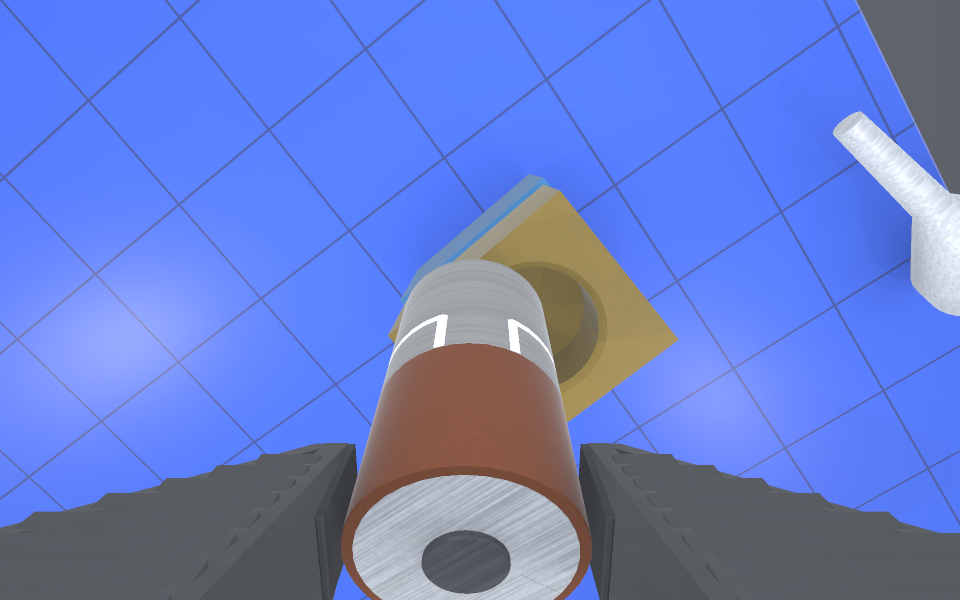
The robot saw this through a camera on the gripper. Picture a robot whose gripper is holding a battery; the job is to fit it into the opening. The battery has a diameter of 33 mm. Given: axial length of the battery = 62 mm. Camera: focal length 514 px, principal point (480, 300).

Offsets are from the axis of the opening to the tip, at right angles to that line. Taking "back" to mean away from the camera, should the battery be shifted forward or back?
back

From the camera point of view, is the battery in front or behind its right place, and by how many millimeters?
In front, 8.3 mm

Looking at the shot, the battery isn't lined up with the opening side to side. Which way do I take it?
Right

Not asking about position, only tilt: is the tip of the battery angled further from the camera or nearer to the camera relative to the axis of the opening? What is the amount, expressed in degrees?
Nearer, 12.5 deg

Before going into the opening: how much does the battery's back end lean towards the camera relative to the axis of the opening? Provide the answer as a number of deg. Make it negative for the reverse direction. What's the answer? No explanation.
-12.5

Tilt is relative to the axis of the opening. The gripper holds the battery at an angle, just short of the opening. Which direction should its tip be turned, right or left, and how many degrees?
Left, 2.3 degrees

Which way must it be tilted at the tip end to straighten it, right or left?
left

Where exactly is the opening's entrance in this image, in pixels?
(534, 332)

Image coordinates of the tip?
(473, 322)

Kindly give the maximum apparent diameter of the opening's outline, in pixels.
131 px

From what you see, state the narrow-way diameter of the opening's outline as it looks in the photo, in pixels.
123 px

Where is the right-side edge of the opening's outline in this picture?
(600, 322)

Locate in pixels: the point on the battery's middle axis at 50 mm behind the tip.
(468, 491)

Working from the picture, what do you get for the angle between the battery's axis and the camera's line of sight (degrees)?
30.4 deg

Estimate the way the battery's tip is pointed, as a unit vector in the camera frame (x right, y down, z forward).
[0.01, -0.47, 0.88]

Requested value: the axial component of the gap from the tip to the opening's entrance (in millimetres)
10.1 mm

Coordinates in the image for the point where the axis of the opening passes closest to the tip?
(539, 346)

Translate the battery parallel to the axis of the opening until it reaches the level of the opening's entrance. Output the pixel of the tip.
(474, 310)

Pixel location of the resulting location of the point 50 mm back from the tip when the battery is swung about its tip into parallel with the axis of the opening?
(469, 429)
